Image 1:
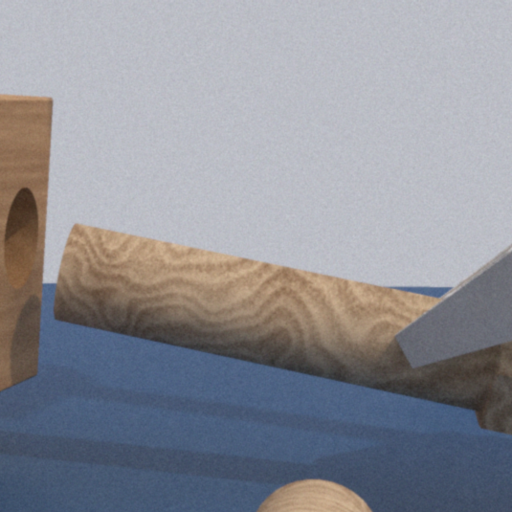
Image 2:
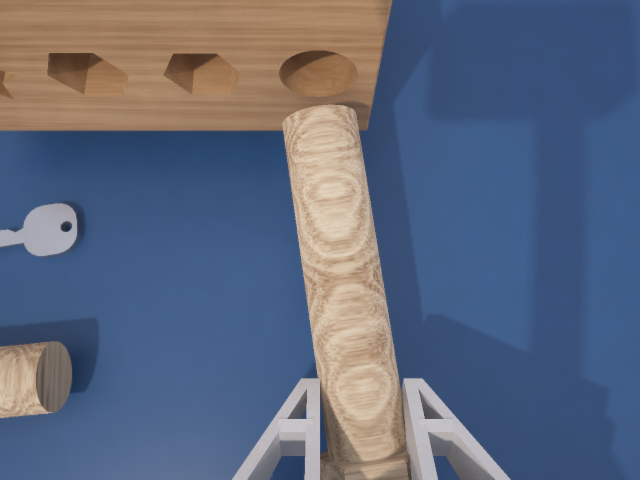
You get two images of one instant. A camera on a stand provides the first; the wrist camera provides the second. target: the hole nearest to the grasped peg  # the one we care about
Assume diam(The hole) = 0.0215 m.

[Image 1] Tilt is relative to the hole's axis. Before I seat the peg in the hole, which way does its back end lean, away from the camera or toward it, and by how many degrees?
Away from the camera, by 9 degrees.

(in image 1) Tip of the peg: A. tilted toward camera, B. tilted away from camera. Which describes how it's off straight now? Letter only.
A
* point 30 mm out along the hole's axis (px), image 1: (158, 250)
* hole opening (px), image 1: (21, 238)
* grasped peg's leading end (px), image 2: (319, 120)
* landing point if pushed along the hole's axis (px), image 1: (20, 267)
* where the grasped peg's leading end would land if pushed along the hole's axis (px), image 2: (319, 88)
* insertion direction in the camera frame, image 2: [0.00, -0.96, 0.26]
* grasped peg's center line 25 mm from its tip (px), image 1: (182, 296)
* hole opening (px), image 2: (318, 75)
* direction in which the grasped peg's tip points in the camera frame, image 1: [-0.96, -0.21, 0.16]
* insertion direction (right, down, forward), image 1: [-0.94, -0.11, 0.32]
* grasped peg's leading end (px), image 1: (66, 271)
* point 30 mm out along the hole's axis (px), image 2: (318, 177)

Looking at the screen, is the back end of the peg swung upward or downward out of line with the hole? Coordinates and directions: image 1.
downward

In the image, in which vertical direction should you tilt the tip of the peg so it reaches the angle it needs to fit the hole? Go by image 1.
Down

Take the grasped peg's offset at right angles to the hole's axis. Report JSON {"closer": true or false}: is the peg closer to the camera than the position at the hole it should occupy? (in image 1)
{"closer": false}

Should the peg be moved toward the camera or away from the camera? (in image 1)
toward the camera

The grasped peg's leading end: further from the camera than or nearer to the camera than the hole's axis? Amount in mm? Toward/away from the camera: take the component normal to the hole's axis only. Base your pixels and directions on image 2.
6 mm further

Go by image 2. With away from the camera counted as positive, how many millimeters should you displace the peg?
-6 mm

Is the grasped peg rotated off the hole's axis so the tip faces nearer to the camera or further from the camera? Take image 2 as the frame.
nearer
